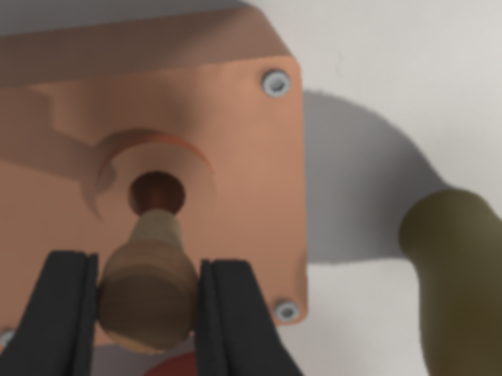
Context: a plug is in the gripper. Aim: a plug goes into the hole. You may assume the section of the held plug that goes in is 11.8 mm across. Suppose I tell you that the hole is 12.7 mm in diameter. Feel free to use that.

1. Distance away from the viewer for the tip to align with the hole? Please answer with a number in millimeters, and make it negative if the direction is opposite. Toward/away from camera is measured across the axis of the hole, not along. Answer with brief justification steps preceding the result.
Tip at (158, 230), hole at (156, 196)
Gap along the axis ≈ 12.5 mm
Pushed straight in, it lands at (156, 196)
Its miss has a component of 0.2 px away from the viewer
Scale that way ≈ 4.01 px/mm
Offset = 0.2 / 4.01 = 0.0 mm
Final answer: 0.0

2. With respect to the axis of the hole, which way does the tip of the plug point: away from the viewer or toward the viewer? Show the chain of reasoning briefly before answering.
Tip at (158, 230)
20 mm back along its center line: (148, 291)
If it were straight, that would be at (162, 300)
The difference has a component of 8.8 px toward the viewer
At about 4.8 px/mm, that's 8.8 / 4.8 = 1.8 mm
Its rear end leans asin(1.8 / 20) = 5° that way, so its tip points away from the viewer
Final answer: away

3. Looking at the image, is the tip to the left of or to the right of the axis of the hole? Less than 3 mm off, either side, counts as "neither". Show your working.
Tip at (158, 230), hole at (156, 196)
Gap along the axis ≈ 12.5 mm
Pushed straight in, it lands at (156, 196)
Its miss has a component of 0.0 px to the left
Scale that way ≈ 4.66 px/mm
Offset = 0.0 / 4.66 = 0.0 mm
Final answer: neither

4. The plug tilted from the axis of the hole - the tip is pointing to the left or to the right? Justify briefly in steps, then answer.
Tip at (158, 230)
20 mm back along its center line: (148, 291)
If it were straight, that would be at (162, 300)
The difference has a component of 13.1 px to the left
At about 5.99 px/mm, that's 13.1 / 5.99 = 2.2 mm
Its rear end leans asin(2.2 / 20) = 6° that way, so its tip points to the right
Final answer: right
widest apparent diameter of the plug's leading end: 47 px
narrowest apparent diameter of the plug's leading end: 41 px
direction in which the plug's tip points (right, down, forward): [0.10, -0.30, 0.95]
